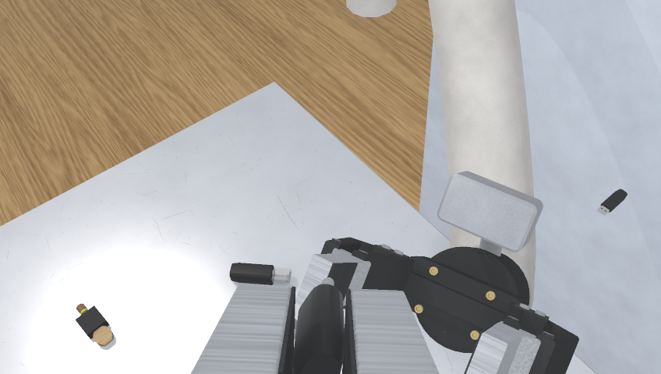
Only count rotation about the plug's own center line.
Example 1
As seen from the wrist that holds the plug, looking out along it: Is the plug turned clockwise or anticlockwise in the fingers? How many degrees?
30° clockwise
